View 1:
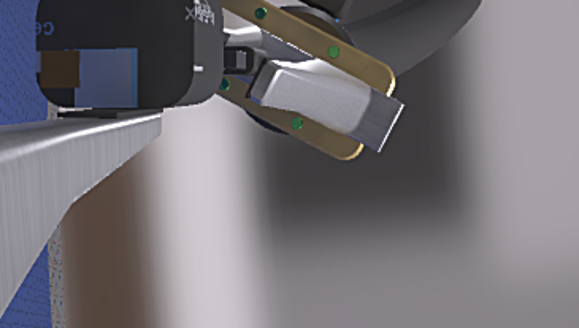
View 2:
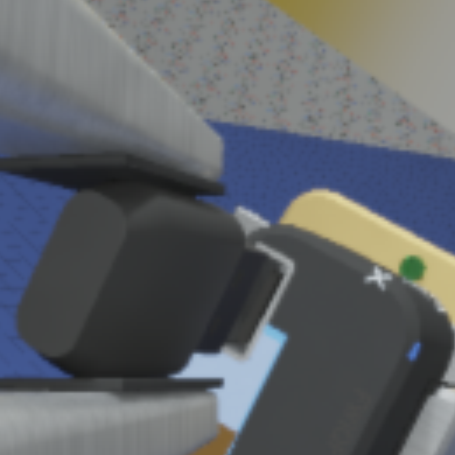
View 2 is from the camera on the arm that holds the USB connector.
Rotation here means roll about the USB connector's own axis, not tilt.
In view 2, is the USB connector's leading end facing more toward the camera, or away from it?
Away
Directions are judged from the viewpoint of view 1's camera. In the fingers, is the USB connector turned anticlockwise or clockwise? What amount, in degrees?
28° anticlockwise
